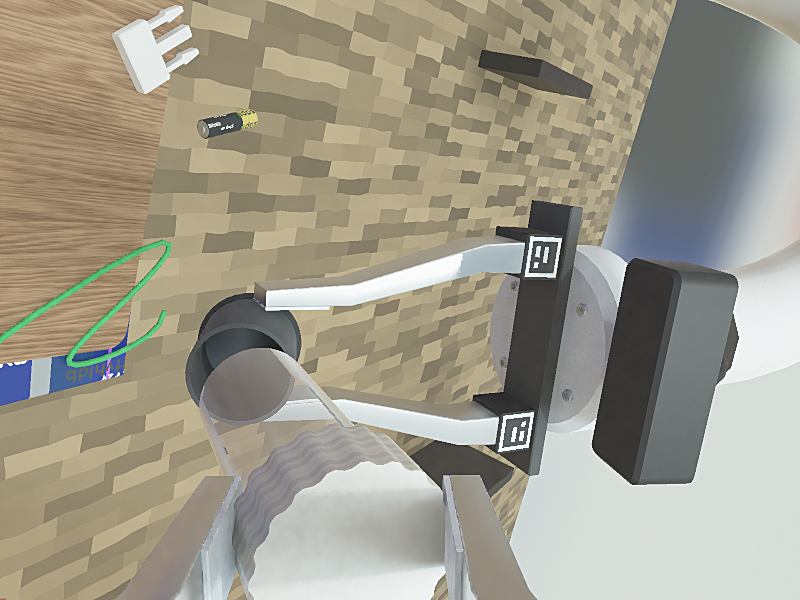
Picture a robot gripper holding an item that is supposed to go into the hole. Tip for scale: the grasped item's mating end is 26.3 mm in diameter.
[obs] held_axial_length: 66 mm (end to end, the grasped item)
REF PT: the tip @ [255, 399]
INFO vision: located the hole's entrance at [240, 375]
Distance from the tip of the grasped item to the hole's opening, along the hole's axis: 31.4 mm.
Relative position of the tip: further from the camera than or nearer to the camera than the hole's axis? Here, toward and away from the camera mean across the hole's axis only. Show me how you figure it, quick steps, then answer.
Tip at [255, 399], hole at [240, 375]
Gap along the axis ≈ 31.4 mm
Pushed straight in, it lands at [263, 358]
Its miss has a component of 21.1 px nearer to the camera
Scale that way ≈ 3.36 px/mm
Offset = 21.1 / 3.36 = 6.3 mm
Answer: nearer
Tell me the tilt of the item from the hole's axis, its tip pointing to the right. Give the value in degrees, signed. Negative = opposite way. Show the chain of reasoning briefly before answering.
Tip at [255, 399]
50 mm back along its center line: [323, 507]
If it were straight, that would be at [232, 511]
The difference has a component of 88.0 px to the right
At about 5.97 px/mm, that's 88.0 / 5.97 = 14.7 mm
Its rear end leans asin(14.7 / 50) = 17° that way, so its tip points to the left
Answer: -17
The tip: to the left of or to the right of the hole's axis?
right
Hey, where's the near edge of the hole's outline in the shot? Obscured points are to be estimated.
[252, 329]
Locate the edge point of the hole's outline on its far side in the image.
[230, 419]
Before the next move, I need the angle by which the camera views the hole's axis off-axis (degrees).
20°
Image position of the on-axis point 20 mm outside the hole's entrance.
[233, 401]
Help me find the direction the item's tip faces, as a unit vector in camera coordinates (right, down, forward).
[-0.42, -0.23, 0.88]
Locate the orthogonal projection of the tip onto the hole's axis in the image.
[228, 419]
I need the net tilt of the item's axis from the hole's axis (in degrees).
17°
